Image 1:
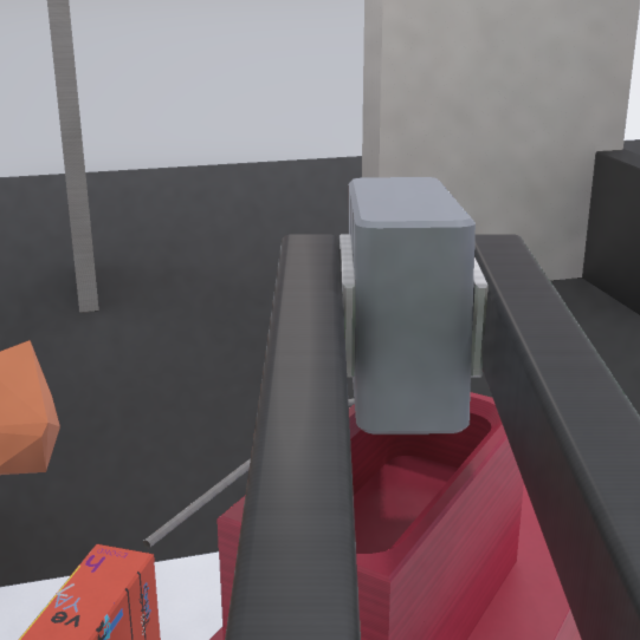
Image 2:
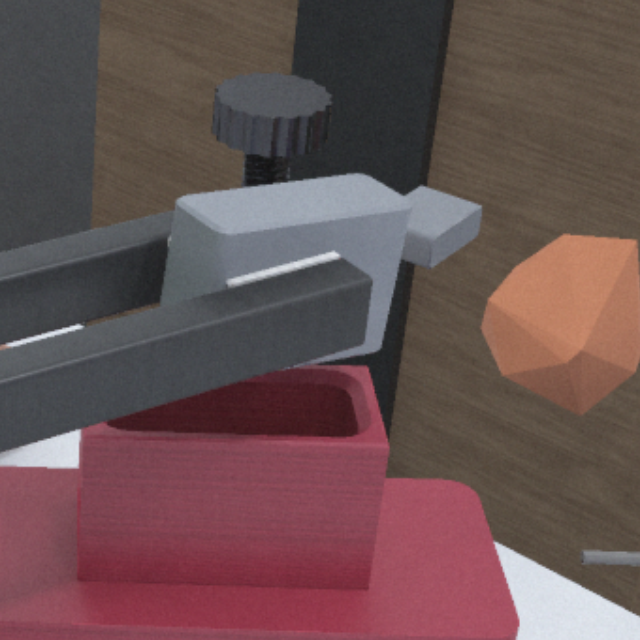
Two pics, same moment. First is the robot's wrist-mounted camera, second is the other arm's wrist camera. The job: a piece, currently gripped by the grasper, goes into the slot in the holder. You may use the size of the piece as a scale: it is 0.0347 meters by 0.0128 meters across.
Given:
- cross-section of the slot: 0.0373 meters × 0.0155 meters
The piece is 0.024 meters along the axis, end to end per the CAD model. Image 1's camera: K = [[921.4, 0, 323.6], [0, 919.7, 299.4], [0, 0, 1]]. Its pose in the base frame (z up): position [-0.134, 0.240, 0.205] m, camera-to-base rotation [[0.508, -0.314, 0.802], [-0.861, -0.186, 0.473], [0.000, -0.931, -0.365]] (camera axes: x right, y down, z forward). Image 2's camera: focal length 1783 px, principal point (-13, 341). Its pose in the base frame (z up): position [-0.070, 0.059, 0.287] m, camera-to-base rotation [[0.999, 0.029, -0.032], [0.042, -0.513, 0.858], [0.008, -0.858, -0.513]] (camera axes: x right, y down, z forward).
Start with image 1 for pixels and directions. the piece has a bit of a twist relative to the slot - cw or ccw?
ccw
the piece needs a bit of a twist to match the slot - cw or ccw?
cw
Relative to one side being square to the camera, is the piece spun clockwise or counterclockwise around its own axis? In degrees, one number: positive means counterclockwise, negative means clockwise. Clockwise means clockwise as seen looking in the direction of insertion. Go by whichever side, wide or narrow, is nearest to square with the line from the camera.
+5
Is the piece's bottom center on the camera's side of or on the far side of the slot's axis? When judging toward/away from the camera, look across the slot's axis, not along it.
far side
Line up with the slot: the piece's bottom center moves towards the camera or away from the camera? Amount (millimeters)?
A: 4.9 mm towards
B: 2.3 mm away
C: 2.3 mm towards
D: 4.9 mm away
A
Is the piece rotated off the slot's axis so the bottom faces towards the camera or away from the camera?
towards
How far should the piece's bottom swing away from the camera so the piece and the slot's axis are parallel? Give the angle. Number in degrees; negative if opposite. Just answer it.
+6
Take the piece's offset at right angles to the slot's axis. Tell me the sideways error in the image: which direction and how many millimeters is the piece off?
Right, 1.2 mm
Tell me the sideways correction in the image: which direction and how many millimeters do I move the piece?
Left, 1.2 mm
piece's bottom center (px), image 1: (402, 381)
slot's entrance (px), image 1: (390, 455)
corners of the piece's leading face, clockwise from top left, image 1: (353, 341), (432, 340), (466, 433), (362, 434)
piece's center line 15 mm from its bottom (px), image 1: (403, 268)
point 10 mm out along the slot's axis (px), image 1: (392, 384)
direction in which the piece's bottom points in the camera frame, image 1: [0.01, 0.96, 0.27]
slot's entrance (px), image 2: (230, 399)
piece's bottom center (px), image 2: (268, 350)
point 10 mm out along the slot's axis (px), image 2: (235, 341)
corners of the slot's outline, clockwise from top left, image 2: (104, 368), (349, 375), (363, 431), (106, 424)
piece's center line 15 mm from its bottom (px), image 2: (285, 258)
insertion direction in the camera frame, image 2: [-0.01, 0.86, 0.51]
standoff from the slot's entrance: 8.1 mm
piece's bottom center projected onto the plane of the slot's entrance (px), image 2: (263, 396)
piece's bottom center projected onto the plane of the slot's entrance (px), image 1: (400, 436)
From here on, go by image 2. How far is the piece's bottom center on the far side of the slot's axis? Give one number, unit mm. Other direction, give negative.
+1.7
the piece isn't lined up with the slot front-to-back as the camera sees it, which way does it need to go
forward, toward the camera
